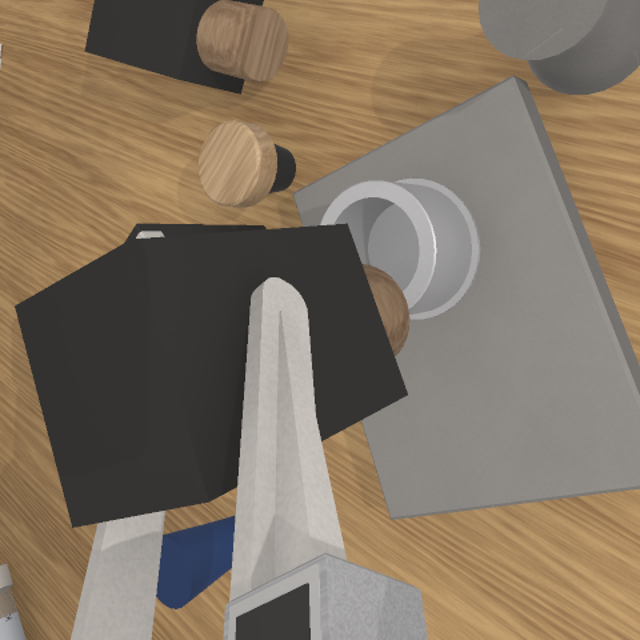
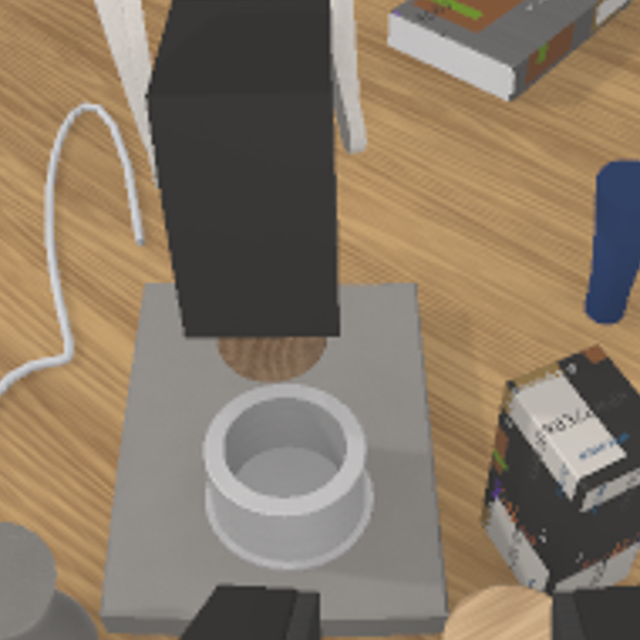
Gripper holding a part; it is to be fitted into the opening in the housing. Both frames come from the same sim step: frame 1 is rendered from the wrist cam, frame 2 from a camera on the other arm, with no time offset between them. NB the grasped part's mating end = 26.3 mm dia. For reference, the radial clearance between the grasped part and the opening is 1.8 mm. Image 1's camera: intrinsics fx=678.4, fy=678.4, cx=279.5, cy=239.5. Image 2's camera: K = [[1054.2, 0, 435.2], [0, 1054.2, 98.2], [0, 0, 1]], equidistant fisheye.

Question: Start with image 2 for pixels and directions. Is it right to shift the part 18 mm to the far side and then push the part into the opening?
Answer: Not yet. That move goes the wrong way. Tilt the part's rear end 3.8° to the near side, pivoting on its tip. Shift the part 18 mm to the near side. Then guide it straight in.
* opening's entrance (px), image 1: (371, 250)
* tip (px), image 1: (364, 314)
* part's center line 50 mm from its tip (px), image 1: (238, 351)
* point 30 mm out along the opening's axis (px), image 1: (307, 252)
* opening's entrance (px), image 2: (284, 446)
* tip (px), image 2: (272, 344)
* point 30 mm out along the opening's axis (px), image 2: (278, 369)
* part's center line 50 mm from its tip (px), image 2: (256, 179)
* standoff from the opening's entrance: 17 mm
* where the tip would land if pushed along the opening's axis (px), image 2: (275, 387)
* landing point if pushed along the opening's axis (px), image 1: (398, 309)
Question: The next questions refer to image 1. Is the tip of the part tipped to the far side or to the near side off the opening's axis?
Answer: far side
